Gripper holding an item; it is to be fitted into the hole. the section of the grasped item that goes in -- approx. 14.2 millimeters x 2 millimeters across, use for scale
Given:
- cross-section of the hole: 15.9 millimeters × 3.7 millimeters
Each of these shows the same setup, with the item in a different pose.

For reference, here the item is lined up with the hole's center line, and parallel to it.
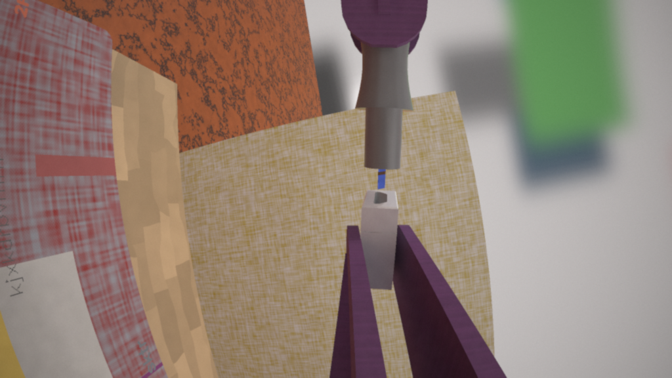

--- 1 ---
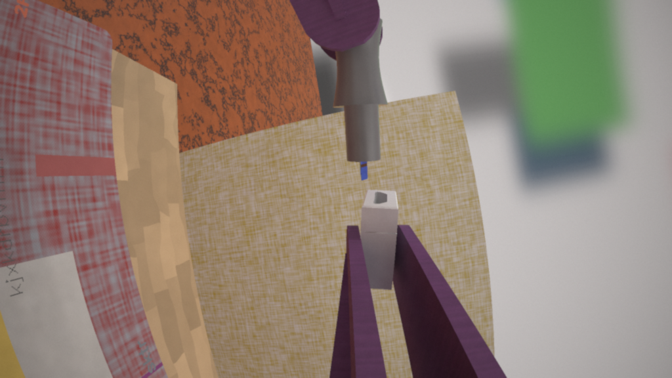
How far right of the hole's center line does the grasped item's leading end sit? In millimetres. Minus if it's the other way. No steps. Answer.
-5
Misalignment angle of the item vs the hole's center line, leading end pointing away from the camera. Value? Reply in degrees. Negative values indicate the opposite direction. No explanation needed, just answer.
2
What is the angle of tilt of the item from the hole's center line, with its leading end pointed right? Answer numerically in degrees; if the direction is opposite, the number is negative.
4
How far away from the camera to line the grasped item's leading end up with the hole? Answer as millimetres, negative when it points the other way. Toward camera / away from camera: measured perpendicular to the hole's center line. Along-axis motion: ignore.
-6
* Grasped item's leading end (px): (363, 176)
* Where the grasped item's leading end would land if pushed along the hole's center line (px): (363, 192)

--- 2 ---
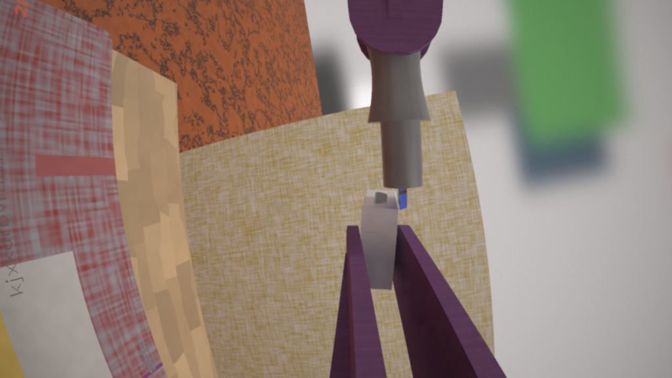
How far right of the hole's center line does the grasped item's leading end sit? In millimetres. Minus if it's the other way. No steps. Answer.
6
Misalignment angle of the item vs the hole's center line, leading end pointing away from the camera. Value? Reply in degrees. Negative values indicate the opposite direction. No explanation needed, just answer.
-1
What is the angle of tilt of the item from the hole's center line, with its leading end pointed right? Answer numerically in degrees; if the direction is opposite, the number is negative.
5
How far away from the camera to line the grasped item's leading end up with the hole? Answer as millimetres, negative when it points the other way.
8
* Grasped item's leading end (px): (402, 203)
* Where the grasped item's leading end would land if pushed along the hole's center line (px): (402, 205)

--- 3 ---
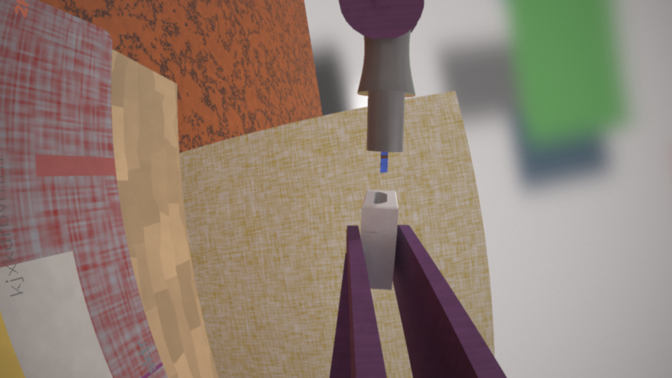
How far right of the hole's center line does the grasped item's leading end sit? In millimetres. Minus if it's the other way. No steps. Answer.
1
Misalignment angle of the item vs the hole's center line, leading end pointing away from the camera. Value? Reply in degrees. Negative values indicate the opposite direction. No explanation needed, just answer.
0
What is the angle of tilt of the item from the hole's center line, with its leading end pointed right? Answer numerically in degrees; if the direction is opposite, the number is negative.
0
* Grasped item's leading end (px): (383, 169)
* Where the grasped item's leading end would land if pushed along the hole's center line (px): (382, 197)

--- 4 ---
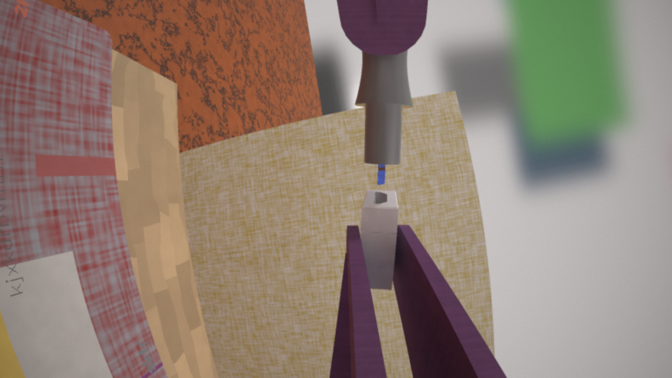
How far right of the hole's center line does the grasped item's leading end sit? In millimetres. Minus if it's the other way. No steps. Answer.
0
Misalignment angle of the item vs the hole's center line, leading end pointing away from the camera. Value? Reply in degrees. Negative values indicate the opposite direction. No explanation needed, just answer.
-1
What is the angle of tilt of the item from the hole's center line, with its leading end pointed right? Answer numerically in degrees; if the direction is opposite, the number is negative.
0
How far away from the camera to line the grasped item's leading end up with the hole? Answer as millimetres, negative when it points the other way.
0
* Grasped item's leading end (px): (381, 181)
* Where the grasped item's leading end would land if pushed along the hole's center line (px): (380, 197)

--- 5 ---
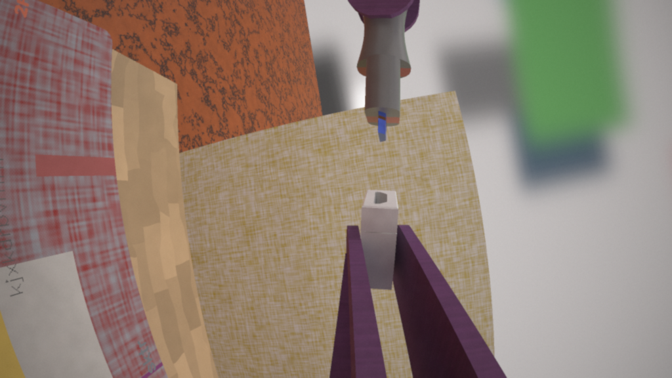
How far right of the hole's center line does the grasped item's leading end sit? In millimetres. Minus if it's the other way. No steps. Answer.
0
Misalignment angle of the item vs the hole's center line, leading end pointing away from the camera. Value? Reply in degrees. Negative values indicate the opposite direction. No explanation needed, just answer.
-14
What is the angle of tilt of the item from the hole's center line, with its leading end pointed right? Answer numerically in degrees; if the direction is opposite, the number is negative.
0
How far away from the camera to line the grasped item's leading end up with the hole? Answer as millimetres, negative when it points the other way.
-2
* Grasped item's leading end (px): (382, 137)
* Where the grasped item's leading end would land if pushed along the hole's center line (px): (379, 196)

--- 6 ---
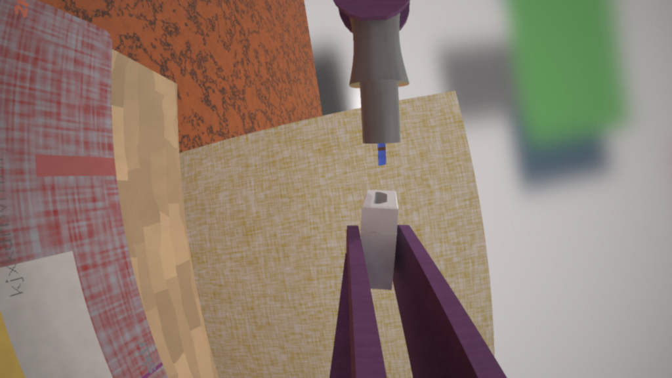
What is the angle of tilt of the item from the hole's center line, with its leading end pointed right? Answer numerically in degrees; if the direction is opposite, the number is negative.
4
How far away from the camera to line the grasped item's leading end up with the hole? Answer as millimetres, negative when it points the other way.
3
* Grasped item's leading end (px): (382, 162)
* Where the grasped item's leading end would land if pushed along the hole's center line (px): (380, 199)

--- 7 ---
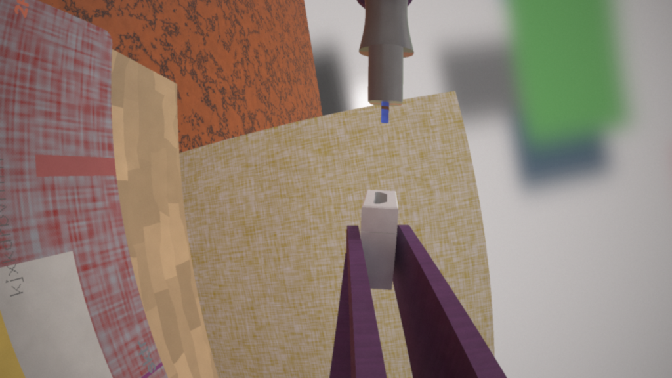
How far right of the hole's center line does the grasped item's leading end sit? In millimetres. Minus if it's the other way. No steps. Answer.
0
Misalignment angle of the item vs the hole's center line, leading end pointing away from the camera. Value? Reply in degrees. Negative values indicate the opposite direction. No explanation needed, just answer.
0
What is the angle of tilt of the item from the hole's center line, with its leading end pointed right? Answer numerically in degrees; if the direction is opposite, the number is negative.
0
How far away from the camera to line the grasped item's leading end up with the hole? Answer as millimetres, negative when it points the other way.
-5
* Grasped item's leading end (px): (385, 123)
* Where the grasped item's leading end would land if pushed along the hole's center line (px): (382, 193)
